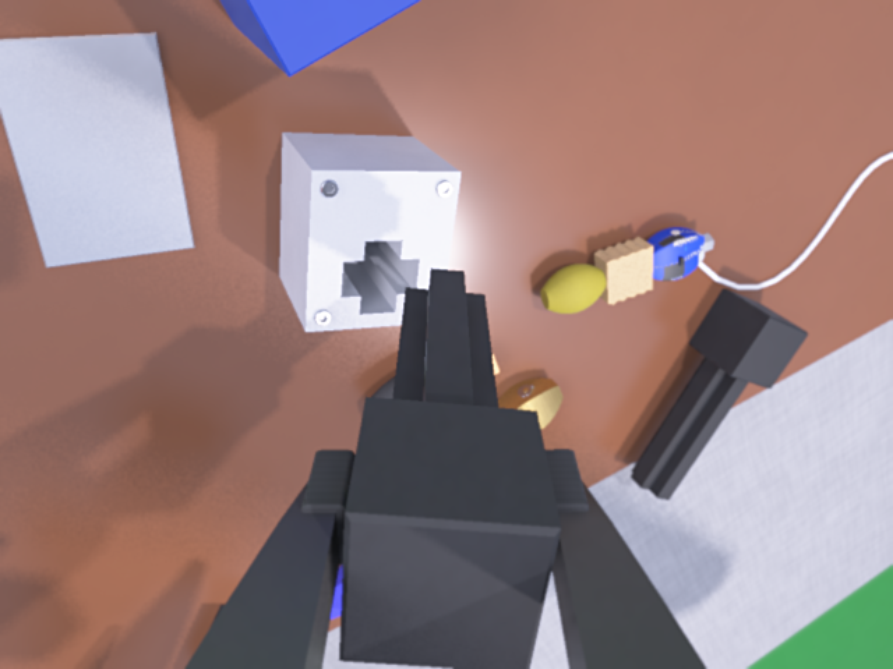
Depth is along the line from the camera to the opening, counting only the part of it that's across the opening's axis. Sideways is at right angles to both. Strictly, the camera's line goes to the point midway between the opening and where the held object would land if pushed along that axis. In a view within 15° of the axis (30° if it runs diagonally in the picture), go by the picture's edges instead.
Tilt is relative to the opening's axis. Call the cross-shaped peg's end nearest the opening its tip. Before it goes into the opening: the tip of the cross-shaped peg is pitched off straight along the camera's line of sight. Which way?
Away from the lens

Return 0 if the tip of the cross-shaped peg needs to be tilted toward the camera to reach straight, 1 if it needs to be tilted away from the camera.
0

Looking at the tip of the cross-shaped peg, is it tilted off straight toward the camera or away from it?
Away

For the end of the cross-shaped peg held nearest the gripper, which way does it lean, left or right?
left

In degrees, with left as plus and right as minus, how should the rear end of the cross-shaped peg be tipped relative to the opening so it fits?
-17°

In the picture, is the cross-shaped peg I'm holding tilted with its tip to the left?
No

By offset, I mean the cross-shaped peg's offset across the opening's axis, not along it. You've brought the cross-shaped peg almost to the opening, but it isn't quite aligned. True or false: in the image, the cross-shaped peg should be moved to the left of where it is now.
True

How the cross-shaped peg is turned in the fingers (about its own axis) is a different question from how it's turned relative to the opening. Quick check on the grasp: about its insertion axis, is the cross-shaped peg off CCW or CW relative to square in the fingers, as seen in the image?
CW

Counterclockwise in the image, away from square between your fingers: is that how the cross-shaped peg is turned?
No

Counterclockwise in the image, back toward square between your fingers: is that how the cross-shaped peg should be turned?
Yes
